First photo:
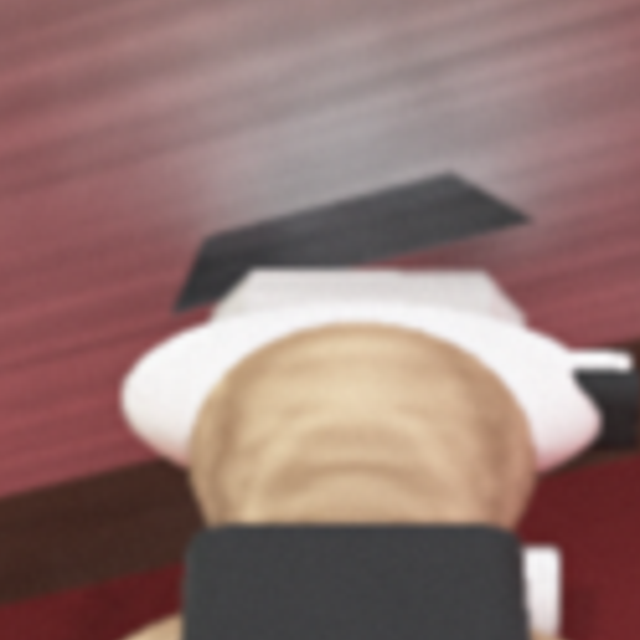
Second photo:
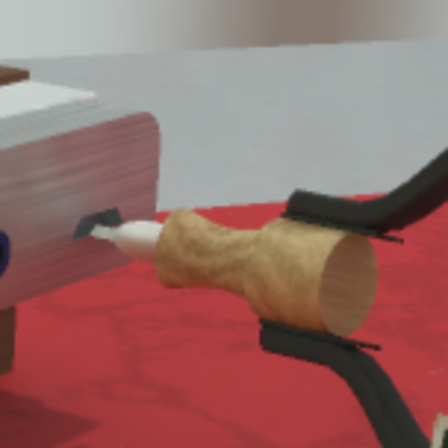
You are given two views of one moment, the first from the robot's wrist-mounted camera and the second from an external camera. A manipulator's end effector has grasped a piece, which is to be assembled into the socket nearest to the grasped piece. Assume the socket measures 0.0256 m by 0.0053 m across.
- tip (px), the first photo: (368, 289)
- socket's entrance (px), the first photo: (338, 236)
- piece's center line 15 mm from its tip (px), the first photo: (363, 423)
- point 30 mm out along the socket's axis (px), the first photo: (335, 519)
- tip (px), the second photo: (110, 234)
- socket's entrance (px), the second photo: (98, 222)
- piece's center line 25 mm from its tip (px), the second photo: (199, 253)
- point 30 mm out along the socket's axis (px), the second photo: (206, 245)
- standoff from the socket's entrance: 3.0 mm
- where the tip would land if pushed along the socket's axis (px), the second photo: (100, 232)
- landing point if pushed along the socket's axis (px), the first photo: (368, 265)
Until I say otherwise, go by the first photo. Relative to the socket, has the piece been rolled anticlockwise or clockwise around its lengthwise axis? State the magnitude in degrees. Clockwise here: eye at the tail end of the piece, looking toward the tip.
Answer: 17° clockwise
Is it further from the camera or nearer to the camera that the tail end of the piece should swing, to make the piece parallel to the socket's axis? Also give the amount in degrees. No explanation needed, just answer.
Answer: 0°
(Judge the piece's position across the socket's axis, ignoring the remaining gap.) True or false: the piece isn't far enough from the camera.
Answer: False
